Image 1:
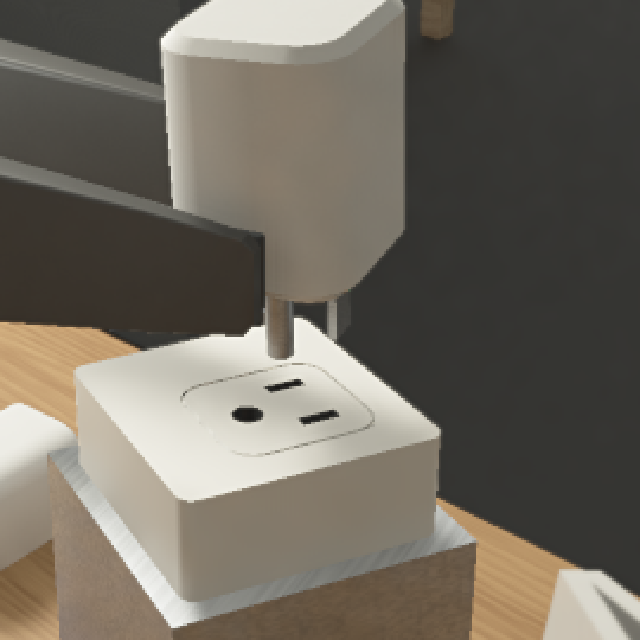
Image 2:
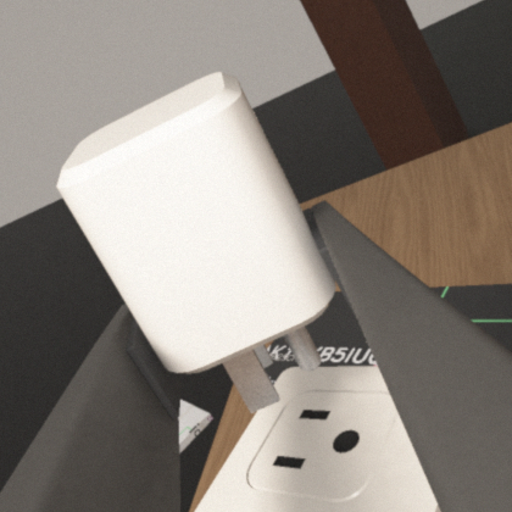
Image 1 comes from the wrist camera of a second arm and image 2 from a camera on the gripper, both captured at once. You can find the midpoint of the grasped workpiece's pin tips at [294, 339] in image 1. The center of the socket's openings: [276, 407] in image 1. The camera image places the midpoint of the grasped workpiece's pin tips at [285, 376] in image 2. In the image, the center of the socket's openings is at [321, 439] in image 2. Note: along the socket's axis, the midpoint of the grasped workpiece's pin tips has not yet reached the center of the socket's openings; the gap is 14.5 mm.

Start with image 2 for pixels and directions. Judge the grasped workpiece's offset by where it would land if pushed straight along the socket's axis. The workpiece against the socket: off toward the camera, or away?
away
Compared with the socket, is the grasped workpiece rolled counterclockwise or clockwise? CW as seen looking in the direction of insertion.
Counterclockwise
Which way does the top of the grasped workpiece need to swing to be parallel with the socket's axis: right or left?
Left
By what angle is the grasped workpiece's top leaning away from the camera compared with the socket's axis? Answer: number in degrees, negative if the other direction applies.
-2
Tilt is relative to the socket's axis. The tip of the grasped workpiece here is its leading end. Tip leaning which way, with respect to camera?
Away from the camera.
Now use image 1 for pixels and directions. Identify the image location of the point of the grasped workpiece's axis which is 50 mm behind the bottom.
[285, 72]
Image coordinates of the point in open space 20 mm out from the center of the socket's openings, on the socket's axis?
[276, 309]
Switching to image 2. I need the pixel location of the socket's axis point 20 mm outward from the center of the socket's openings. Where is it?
[276, 363]
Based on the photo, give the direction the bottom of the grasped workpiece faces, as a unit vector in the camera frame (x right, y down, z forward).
[0.45, 0.86, 0.25]
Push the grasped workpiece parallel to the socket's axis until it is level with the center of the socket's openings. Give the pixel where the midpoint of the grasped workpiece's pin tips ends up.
[317, 429]
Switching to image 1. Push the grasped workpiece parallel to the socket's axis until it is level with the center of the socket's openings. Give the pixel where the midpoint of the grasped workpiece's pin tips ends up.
[293, 410]
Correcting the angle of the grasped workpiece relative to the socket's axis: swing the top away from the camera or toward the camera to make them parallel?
Away
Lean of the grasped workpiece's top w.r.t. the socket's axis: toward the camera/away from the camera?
Toward
